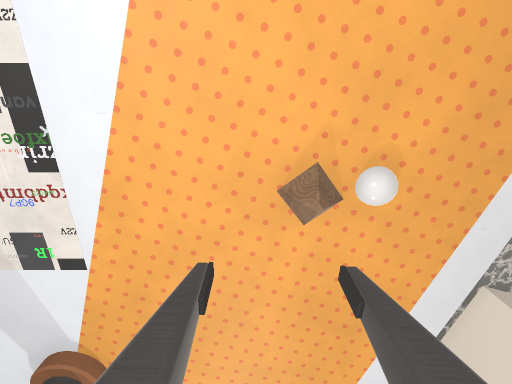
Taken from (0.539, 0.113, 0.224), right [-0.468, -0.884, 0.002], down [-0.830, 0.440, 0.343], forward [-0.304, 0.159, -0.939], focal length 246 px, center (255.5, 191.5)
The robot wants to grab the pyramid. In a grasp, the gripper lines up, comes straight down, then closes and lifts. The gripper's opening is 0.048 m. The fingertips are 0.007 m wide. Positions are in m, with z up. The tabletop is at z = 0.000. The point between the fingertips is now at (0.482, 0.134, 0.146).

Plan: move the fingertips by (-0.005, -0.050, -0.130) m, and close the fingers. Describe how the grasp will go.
The fingers miss it, and close on air.

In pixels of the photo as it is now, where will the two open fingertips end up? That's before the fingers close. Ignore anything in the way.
(291, 154) and (347, 155)

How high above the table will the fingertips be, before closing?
0.016 m

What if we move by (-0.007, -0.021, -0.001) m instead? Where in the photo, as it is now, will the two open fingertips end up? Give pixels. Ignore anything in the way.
(272, 258) and (396, 262)

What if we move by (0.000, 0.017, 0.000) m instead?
(178, 285) and (299, 288)
